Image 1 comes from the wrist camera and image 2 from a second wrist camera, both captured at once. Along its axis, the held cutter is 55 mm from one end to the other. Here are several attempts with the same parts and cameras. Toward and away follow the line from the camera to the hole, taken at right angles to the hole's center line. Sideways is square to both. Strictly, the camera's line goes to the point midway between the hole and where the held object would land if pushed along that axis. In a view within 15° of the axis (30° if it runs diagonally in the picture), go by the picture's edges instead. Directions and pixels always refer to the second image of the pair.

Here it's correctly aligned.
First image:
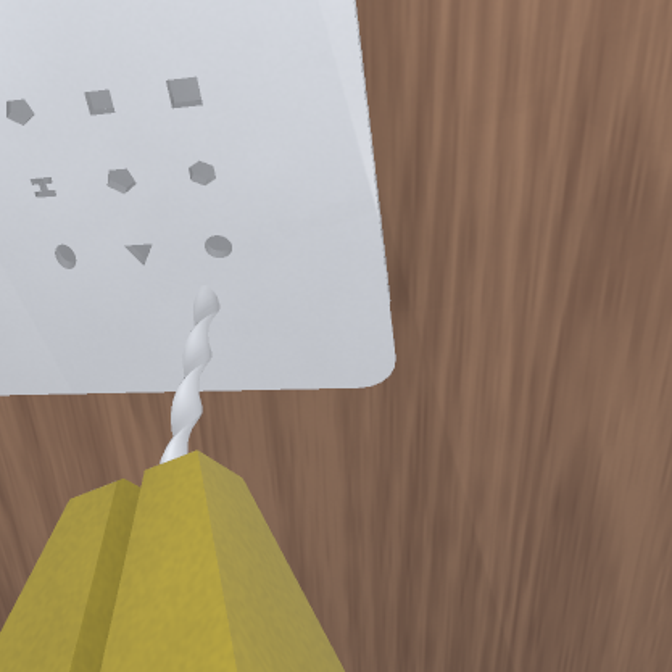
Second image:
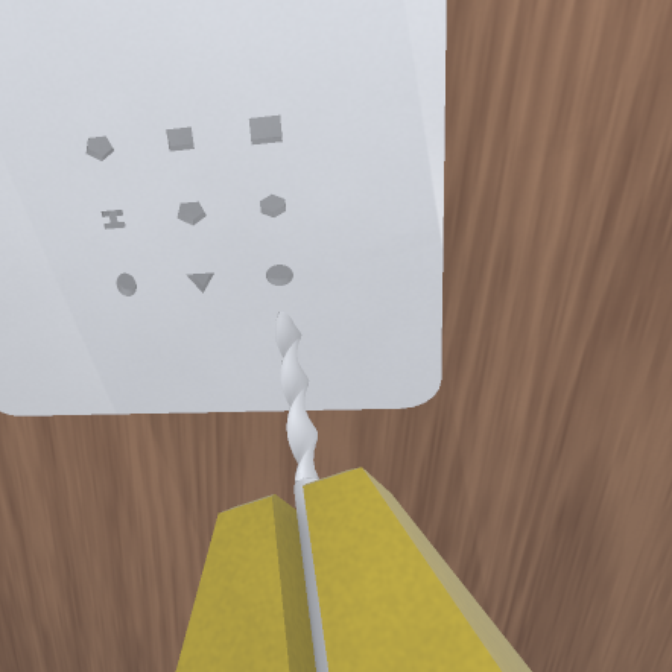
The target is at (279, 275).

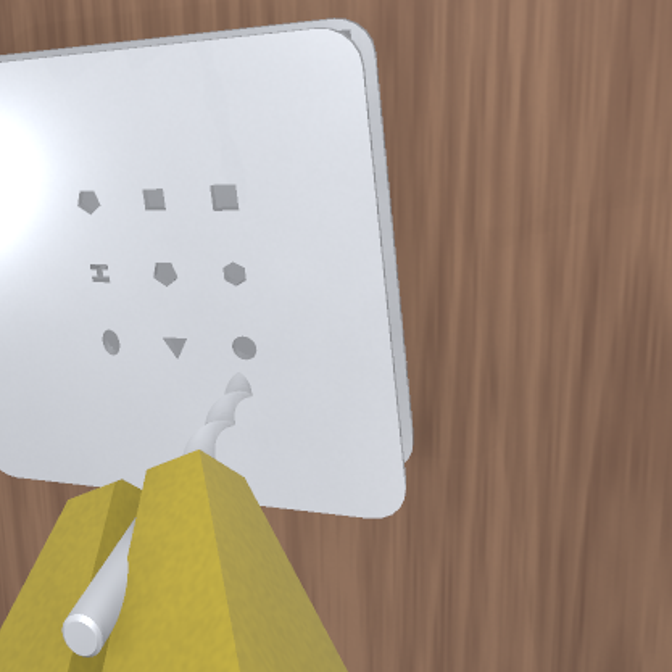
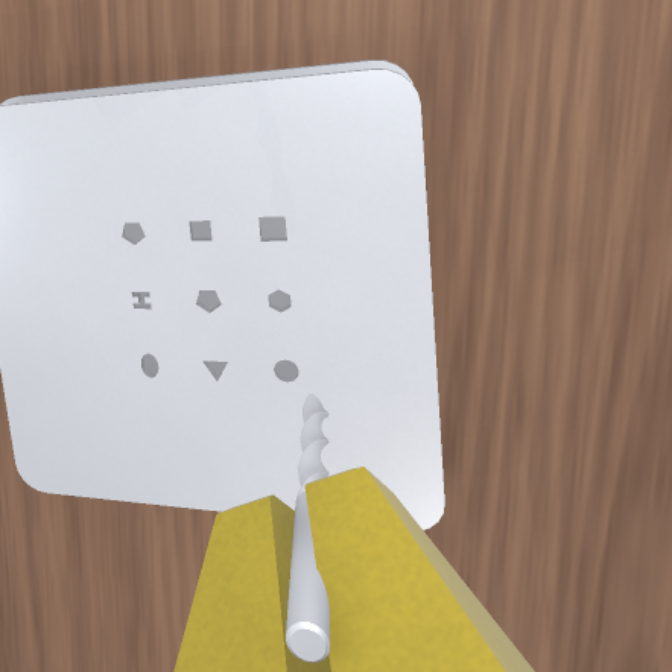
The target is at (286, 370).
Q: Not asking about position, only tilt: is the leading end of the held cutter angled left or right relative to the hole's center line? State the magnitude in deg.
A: Left, 1 degree

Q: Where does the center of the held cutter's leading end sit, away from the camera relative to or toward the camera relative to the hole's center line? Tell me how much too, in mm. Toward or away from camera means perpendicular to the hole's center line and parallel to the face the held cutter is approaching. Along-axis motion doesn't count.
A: Toward, 6 mm

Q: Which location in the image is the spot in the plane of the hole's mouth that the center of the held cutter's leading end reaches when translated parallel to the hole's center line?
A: (321, 346)

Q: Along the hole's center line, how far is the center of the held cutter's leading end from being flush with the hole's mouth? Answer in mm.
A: 21 mm

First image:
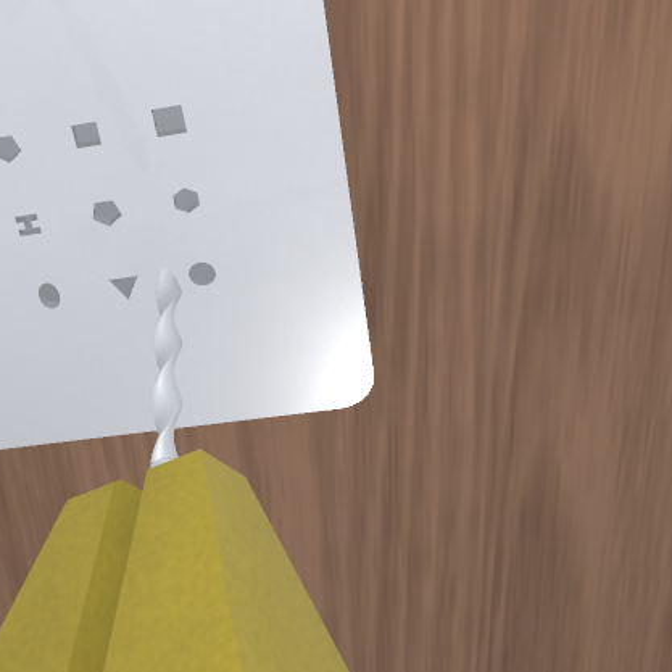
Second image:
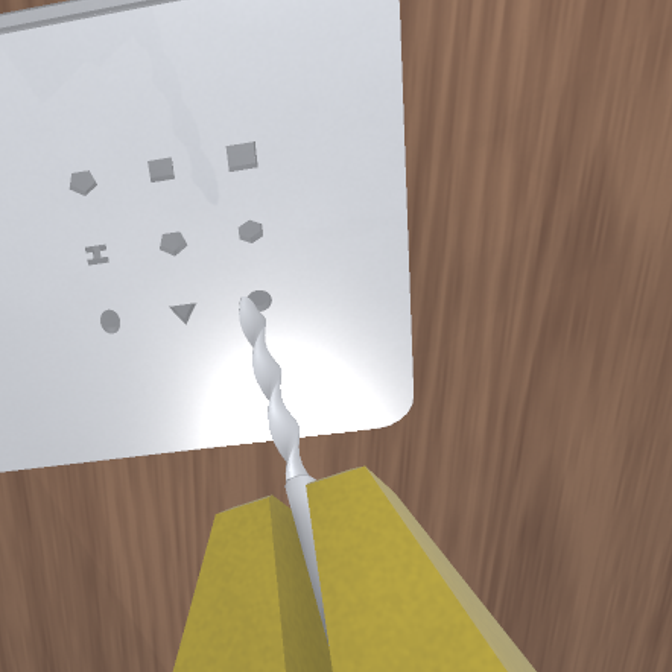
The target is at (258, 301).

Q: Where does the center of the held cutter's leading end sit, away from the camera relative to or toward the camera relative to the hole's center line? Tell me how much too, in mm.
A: Toward, 9 mm

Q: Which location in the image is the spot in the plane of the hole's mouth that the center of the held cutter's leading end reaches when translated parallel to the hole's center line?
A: (233, 263)

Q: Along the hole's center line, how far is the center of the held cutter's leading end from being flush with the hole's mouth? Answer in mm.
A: 12 mm

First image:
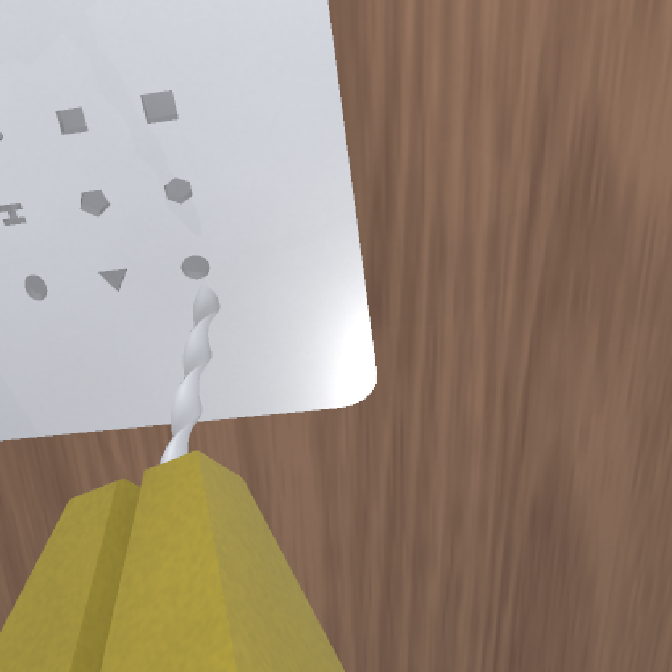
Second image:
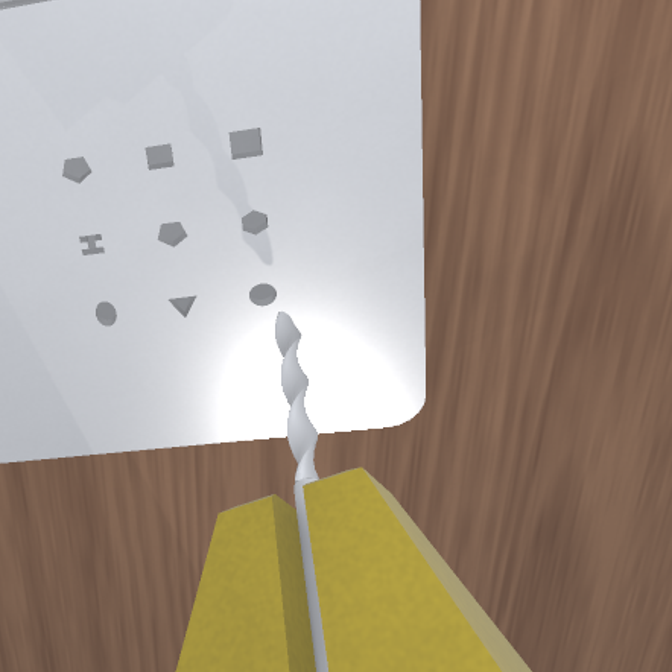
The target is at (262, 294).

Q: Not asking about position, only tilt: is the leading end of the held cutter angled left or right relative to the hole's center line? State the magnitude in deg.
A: Right, 7 degrees

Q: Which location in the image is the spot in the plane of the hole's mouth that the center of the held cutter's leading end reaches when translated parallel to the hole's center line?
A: (277, 293)

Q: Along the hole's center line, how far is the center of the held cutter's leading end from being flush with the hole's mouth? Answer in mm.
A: 7 mm
